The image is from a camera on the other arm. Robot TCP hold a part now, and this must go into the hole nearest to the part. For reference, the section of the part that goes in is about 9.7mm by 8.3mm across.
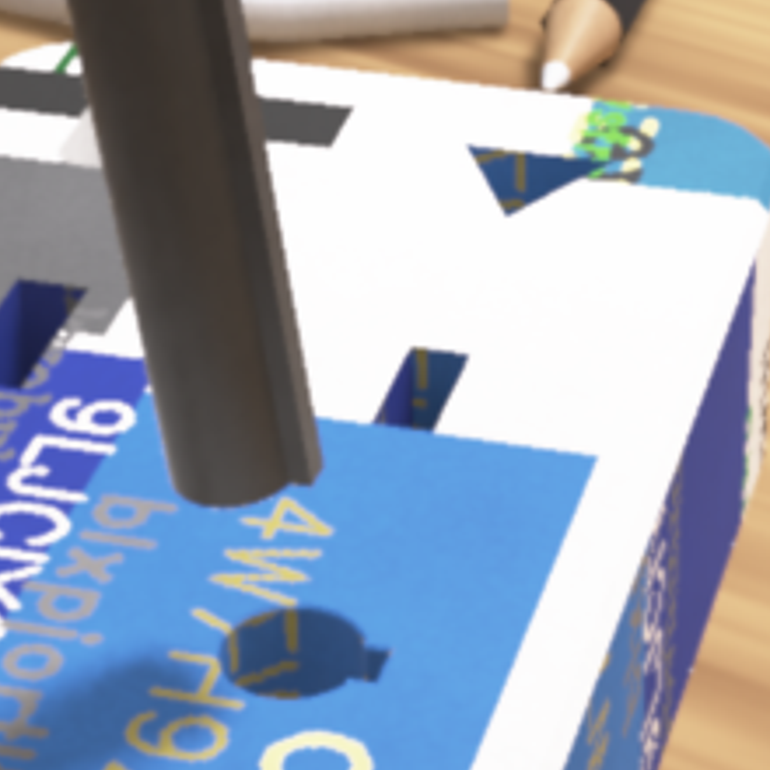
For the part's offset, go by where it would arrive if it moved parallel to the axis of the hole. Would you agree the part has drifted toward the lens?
No
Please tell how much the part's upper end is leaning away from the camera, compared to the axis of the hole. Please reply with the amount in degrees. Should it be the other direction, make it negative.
-0.6
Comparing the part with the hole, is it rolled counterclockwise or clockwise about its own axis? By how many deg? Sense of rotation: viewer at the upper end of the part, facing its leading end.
Clockwise, 4.2 deg
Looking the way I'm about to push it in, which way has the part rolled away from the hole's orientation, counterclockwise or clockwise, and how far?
Clockwise, 4.2°.
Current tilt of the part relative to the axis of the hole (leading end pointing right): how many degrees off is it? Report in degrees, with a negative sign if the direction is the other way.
6.1
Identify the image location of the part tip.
[236, 470]
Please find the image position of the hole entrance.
[291, 650]
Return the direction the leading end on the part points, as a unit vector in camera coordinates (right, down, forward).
[0.13, 0.76, 0.63]
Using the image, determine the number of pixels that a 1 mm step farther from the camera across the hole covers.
9.6
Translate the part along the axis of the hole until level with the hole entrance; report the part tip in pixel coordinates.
[247, 638]
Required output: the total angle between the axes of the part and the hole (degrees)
6.2 deg
